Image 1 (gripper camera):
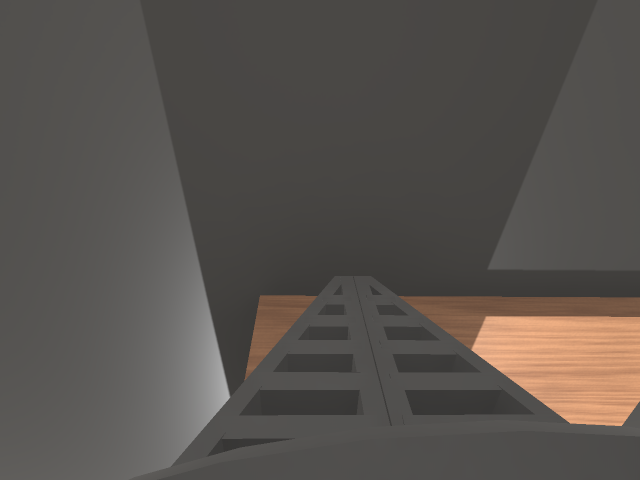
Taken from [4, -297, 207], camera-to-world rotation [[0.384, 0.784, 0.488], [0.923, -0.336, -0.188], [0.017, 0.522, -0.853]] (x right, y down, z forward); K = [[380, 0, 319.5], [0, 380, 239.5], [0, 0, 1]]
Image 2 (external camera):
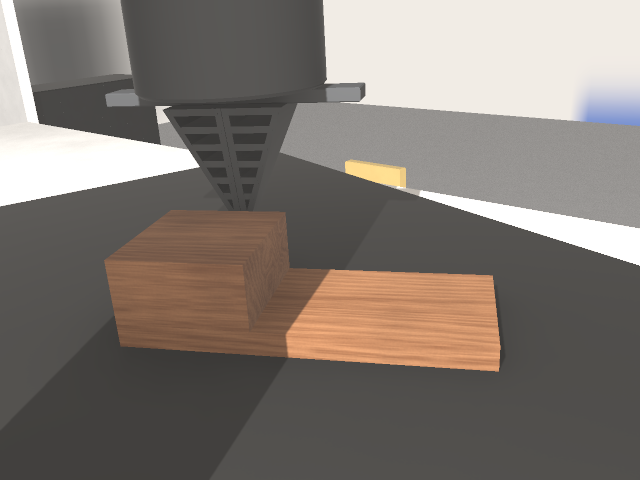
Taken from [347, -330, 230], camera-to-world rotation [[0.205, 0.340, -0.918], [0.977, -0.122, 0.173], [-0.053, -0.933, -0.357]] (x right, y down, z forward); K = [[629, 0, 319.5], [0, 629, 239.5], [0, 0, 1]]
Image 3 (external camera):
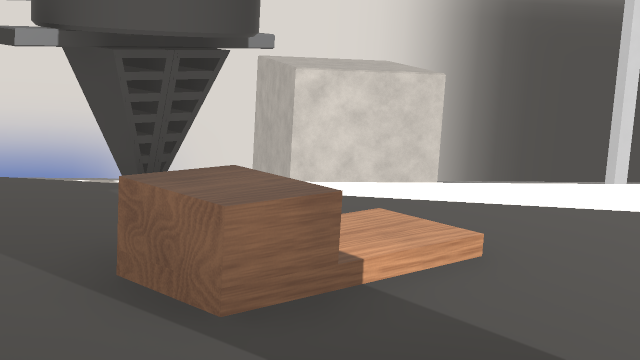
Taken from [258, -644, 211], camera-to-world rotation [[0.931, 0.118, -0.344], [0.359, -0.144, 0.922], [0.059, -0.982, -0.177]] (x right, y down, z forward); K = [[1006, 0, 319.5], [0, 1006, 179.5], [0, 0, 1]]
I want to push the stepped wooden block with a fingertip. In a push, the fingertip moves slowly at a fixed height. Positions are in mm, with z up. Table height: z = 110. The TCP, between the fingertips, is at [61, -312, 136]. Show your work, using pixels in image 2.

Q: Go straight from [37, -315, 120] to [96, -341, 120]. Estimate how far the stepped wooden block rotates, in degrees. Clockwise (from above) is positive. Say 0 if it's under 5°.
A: Center of mass: [258, 286]
Path: [236, 230] to [187, 282]
Looking along the push, its line passes 34 mm right of the center of mass.
Pushing on the right turns it counterclockwise.
Answer: -18
